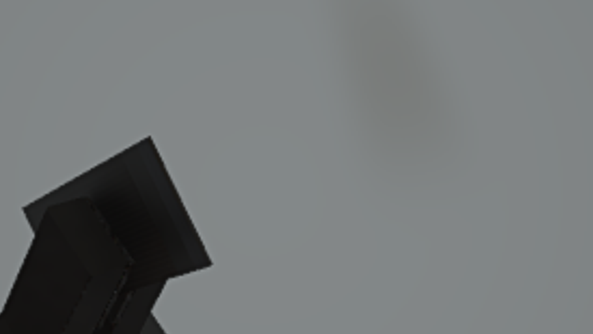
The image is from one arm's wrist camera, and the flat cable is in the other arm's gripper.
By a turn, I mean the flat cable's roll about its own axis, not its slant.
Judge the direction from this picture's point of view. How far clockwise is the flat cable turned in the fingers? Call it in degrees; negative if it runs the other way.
-8.3
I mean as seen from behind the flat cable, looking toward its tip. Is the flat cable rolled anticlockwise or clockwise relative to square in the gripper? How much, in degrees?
Clockwise, 8.3 degrees
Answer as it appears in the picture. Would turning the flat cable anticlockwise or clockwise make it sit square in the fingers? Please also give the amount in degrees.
Clockwise, 8.3 degrees
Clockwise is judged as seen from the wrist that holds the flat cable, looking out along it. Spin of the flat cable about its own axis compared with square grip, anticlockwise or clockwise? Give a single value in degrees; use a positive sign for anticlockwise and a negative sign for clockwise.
-8.3
